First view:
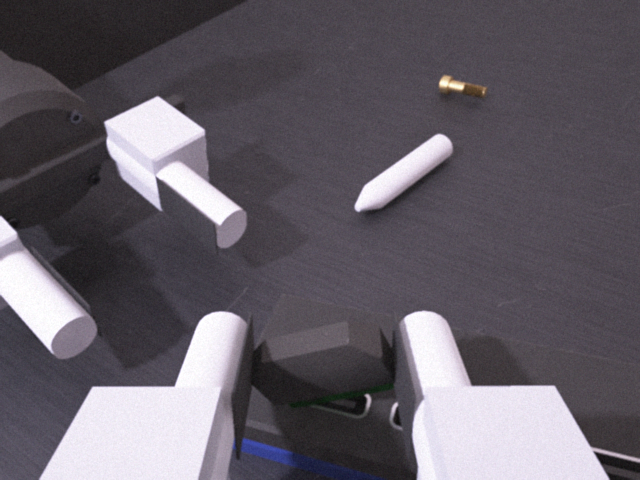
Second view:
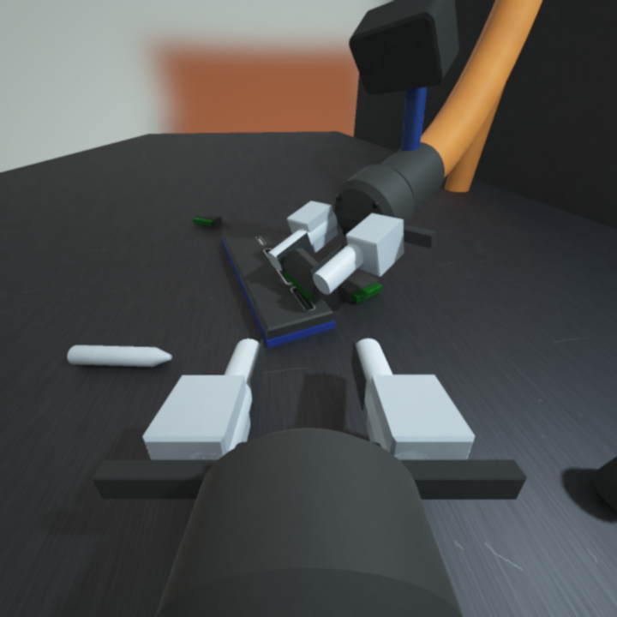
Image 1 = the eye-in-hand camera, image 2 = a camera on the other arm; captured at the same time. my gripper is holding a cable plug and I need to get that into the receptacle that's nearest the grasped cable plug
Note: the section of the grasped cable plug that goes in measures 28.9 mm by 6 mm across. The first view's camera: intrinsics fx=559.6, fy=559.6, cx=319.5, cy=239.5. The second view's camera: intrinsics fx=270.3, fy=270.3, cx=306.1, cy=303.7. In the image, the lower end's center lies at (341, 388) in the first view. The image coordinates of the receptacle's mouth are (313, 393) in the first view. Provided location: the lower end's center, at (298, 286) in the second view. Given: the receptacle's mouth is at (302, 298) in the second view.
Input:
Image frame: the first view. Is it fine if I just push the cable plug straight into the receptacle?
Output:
Not yet. Tilt the cable plug's top 17 degrees right and 6 degrees to the far side, pivoting on its lower end. Turn it 19 degrees clockwise, as seen from its top. Move the cable plug 7.4 mm left and 3.4 mm to the far side. Then slide it straight in.
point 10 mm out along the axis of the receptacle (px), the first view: (310, 371)
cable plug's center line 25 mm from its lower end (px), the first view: (305, 343)
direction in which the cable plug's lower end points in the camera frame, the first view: [0.36, 0.60, 0.71]
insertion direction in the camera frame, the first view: [0.08, 0.75, 0.66]
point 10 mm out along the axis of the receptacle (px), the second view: (302, 286)
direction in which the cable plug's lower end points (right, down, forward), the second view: [-0.29, 0.69, 0.66]
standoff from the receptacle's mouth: 5.5 mm
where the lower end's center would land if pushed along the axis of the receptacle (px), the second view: (298, 292)
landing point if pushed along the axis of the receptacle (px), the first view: (342, 400)
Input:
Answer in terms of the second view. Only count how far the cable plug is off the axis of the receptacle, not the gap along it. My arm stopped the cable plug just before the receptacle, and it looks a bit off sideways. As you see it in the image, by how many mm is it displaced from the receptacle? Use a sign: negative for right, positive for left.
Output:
+3.0 mm
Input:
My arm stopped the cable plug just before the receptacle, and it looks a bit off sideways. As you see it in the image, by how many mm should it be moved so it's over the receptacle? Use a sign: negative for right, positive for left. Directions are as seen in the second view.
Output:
-3.0 mm
